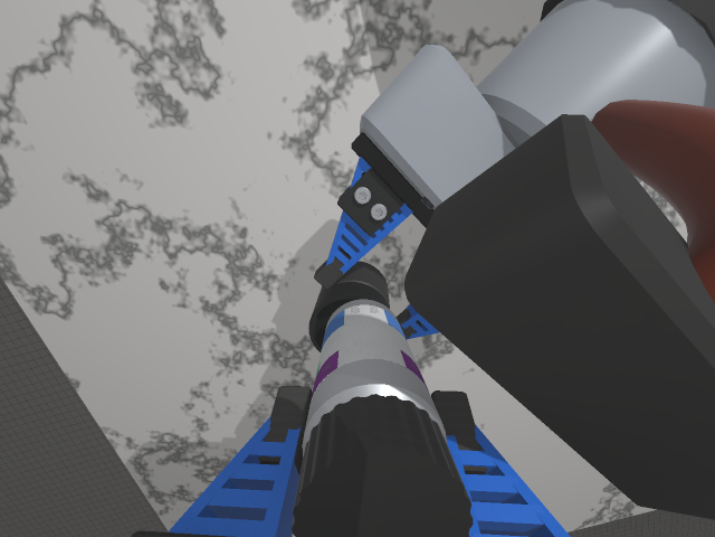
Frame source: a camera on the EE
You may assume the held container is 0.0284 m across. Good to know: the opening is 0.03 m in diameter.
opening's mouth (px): (350,332)
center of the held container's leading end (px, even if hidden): (362,333)
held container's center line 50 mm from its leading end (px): (373,432)
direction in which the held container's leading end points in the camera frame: [-0.02, -0.19, 0.98]
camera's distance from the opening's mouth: 11.8 cm
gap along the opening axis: 3.9 mm
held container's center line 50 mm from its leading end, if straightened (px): (355,470)
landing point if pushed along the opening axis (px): (363,327)
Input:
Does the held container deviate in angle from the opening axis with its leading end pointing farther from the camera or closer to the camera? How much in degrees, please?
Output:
farther, 12.7°
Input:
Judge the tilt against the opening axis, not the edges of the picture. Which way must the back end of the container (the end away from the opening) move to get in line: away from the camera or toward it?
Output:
Away from the camera
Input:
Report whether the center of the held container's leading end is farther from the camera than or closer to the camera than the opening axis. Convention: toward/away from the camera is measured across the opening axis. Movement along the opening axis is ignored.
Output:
closer
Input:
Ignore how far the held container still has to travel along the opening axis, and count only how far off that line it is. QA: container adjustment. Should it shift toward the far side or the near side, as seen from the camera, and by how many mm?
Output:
Far side, 2.8 mm
